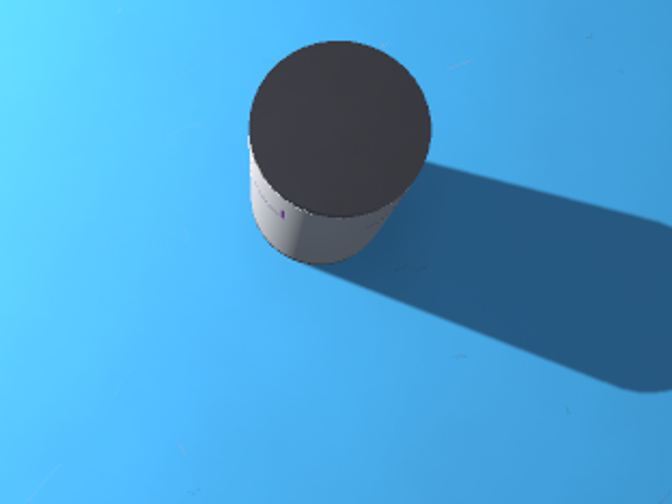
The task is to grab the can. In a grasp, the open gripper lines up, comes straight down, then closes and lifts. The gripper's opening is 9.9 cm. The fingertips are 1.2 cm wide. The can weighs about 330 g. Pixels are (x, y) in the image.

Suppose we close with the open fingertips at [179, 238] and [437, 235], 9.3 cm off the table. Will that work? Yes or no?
No
